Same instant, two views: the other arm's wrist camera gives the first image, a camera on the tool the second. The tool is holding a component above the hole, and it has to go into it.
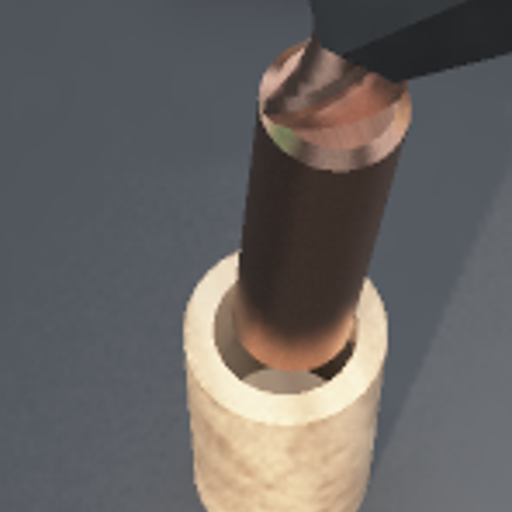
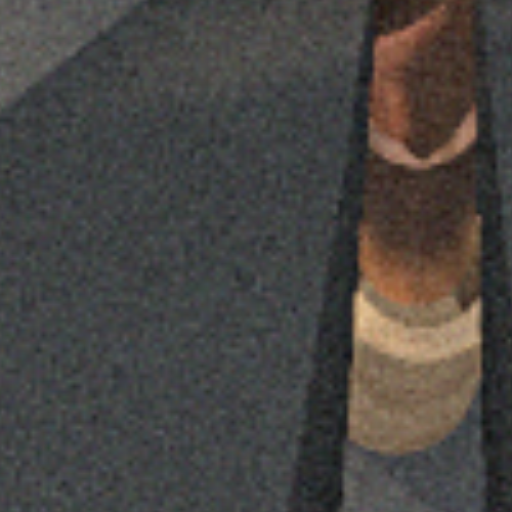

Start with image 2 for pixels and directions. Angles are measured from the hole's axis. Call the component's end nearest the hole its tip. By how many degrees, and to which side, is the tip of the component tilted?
4° to the right
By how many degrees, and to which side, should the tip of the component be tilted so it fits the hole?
4° to the left
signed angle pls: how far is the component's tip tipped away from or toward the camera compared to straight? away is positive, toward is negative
+4°
